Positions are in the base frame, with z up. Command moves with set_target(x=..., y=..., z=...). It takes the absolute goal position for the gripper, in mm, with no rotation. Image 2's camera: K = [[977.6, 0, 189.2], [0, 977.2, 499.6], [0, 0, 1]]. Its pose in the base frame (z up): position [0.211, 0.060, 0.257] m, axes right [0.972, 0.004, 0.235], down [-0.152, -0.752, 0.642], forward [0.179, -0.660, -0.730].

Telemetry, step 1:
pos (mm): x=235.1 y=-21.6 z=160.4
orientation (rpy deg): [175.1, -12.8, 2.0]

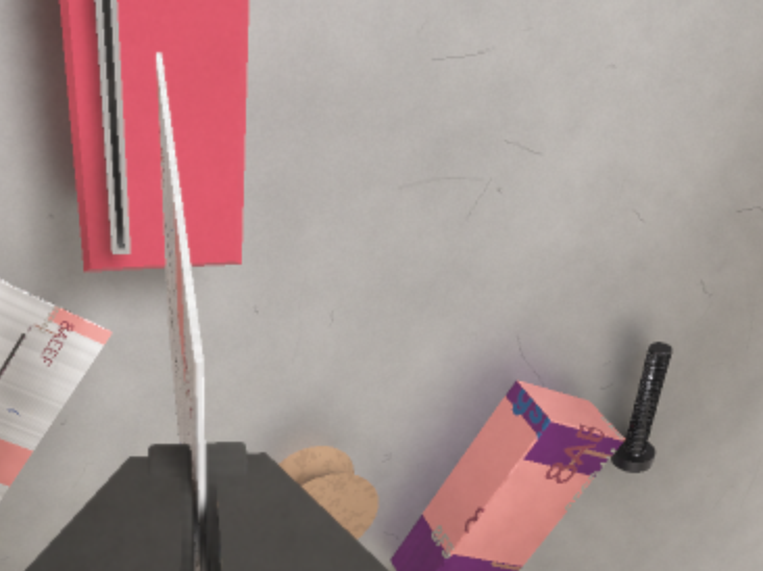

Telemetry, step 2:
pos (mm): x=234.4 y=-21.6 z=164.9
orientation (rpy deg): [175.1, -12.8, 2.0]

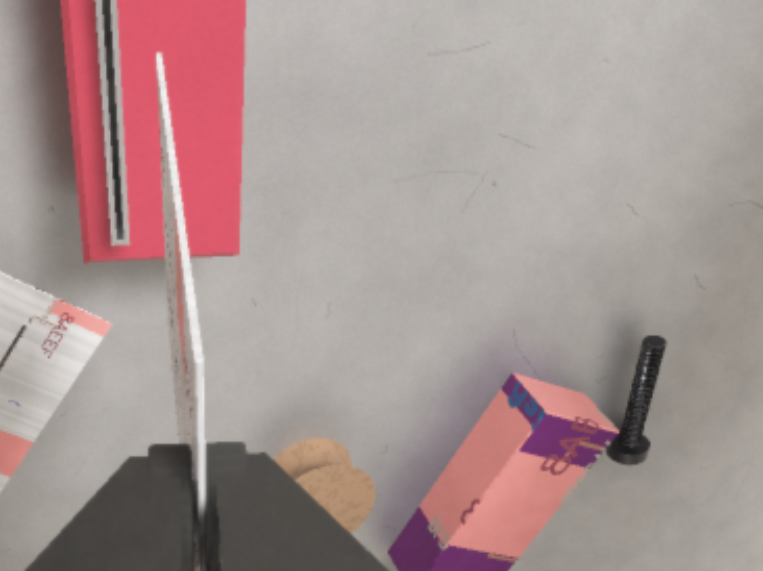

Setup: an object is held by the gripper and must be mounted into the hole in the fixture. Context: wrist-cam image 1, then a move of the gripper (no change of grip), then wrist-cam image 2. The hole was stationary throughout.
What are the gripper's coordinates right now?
x=234.4 y=-21.6 z=164.9
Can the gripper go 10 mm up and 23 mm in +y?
set_target(x=234.4, y=1.4, z=174.9)
